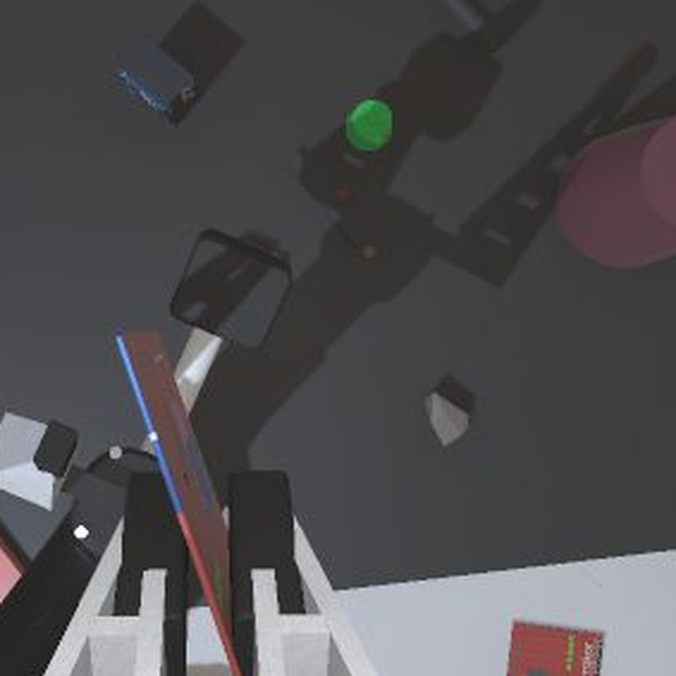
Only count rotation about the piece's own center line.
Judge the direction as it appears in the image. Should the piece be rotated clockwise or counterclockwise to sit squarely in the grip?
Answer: Clockwise
